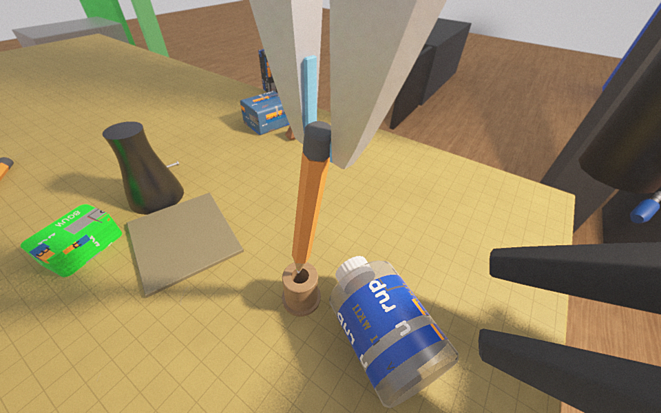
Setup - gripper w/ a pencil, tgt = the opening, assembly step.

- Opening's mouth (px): (300, 275)
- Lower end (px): (298, 272)
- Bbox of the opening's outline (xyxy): [291, 268, 309, 283]
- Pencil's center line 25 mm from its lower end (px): (301, 252)
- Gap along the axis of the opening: 1.8 mm
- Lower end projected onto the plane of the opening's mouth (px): (298, 274)
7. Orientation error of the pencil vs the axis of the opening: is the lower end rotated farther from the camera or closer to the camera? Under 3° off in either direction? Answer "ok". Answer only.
Farther
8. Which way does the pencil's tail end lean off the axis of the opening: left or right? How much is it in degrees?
6° right
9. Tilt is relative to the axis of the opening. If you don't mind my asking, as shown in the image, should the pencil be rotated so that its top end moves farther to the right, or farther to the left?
Its top end should move 6° farther to the left.
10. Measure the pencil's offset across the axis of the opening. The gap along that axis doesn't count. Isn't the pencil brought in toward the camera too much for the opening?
No
